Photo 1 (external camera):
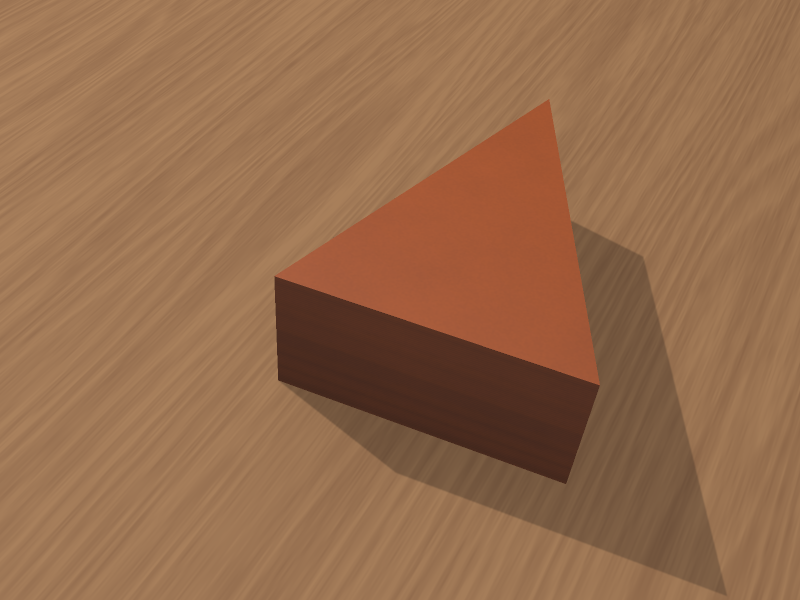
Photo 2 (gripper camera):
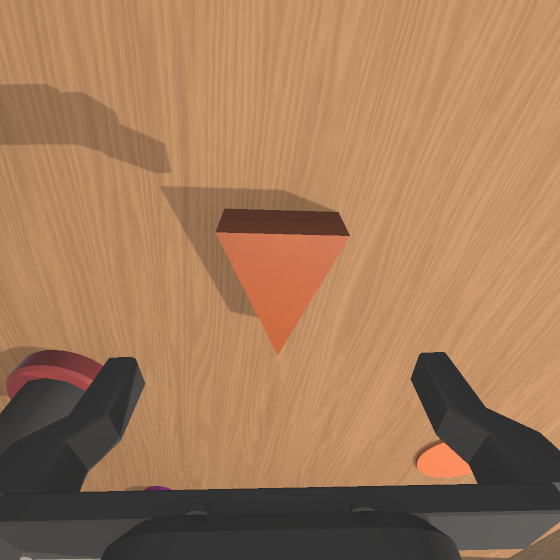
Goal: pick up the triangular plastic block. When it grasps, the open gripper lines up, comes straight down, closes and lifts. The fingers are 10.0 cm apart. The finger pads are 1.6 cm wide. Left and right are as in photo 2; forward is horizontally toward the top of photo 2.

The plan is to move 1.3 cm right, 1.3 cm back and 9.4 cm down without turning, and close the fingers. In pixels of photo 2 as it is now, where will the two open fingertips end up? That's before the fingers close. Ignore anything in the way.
(219, 266) and (373, 264)

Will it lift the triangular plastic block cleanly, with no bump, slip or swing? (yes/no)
yes

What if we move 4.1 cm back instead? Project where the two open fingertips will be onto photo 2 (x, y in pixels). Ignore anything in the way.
(164, 433) and (391, 429)

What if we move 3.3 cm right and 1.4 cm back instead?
(235, 393) and (489, 389)
